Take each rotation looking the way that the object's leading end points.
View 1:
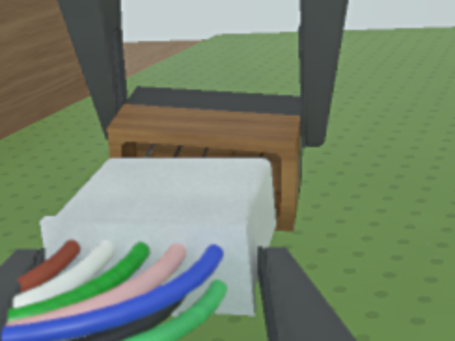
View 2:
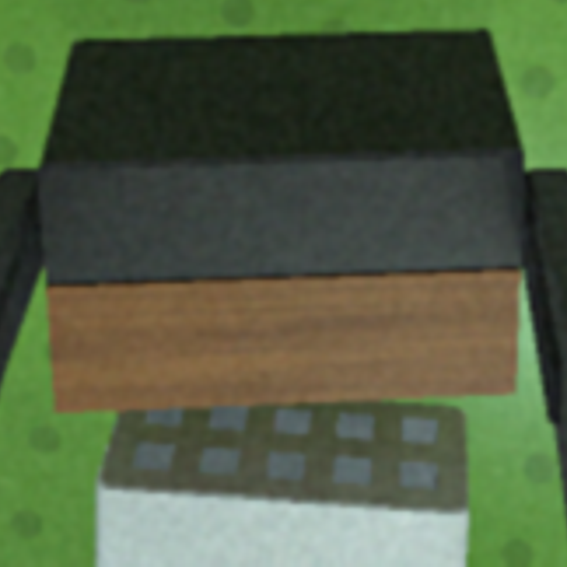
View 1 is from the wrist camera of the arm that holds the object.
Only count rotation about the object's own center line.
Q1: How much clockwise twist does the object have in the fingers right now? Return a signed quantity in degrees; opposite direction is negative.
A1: -5
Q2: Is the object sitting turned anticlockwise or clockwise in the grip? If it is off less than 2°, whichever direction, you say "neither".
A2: anticlockwise
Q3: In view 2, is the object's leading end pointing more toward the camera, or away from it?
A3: toward
